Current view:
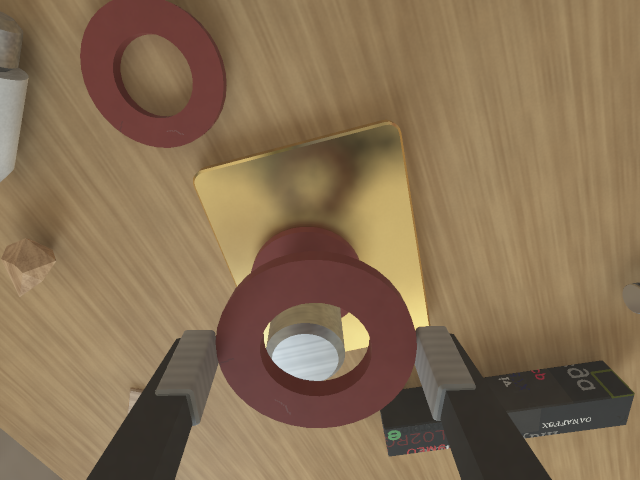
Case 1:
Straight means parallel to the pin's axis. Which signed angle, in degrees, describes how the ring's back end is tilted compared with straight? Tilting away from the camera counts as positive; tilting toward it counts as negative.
-6°
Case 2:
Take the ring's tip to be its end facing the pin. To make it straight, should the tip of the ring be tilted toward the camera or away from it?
The tip should be tilted 6° toward the camera.
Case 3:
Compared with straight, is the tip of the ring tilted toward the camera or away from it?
The tip is tilted 6° away from the camera.
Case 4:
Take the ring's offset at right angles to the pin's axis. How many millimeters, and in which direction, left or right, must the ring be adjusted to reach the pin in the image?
2.7 mm, left
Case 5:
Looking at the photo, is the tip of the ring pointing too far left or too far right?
It's pointing too far right.
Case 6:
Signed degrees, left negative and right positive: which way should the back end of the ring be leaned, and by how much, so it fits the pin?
+2°
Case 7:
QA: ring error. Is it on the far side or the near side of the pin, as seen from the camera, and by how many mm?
Near side, 18.5 mm
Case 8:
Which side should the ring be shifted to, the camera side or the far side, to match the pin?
The far side, 18.5 mm.
